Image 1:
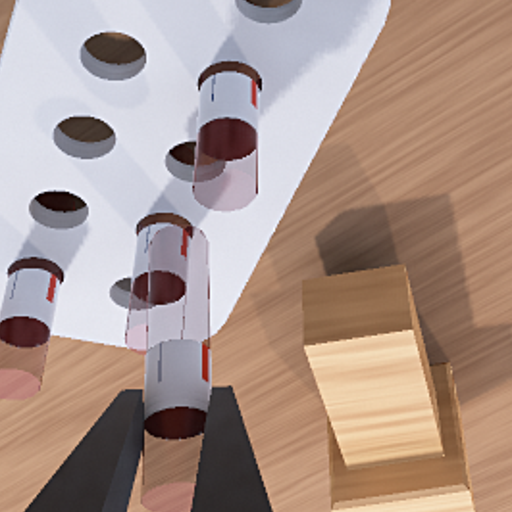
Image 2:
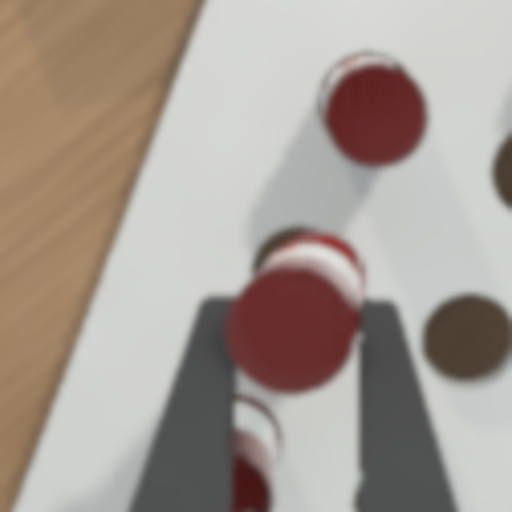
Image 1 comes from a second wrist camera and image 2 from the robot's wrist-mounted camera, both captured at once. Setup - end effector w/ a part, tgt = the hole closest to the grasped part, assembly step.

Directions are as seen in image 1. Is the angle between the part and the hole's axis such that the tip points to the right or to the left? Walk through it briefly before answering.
Tip at [179, 239]
30 mm back along its center line: [177, 441]
If it were straight, that would be at [162, 434]
The difference has a component of 16.1 px to the right
At about 7.91 px/mm, that's 16.1 / 7.91 = 2.0 mm
Its tail end leans asin(2.0 / 30) = 4° that way, so its tip points to the left
=> left
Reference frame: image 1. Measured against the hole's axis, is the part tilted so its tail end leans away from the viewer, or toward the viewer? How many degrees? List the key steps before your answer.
If it were straight, the part would be seen about 52° from end-on
It's seen about 56° from end-on
Its tail end leans 56 - 52 = 4° away from the viewer, so its tip points toward the viewer
=> 4° away
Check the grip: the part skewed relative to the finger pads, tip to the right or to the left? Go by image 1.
left
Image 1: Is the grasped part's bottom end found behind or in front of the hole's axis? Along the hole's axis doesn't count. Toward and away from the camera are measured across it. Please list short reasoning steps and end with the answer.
Tip at [179, 239], hole at [195, 162]
Gap along the axis ≈ 13.7 mm
Pushed straight in, it lands at [185, 170]
Its miss has a component of 8.5 px away from the viewer
Scale that way ≈ 4.26 px/mm
Offset = 8.5 / 4.26 = 2.0 mm
=> behind
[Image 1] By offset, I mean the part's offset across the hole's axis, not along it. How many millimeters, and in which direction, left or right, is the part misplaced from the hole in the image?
1.5 mm, left
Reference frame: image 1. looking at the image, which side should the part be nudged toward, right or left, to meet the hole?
right
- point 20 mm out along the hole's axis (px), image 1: [187, 267]
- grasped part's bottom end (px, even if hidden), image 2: [319, 280]
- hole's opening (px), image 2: [299, 275]
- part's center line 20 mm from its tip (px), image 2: [306, 303]
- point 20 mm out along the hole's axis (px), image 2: [298, 312]
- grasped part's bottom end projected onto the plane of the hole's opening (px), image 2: [317, 257]
